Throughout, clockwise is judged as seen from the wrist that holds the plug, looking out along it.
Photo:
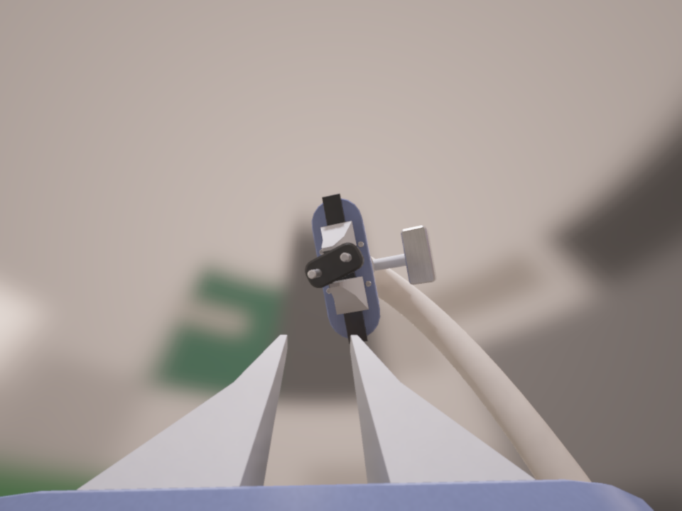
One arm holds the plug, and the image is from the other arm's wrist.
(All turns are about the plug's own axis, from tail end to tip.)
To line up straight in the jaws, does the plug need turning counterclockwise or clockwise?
Counterclockwise
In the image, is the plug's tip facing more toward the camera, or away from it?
Toward
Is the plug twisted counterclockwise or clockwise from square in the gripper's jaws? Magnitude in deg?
17° clockwise
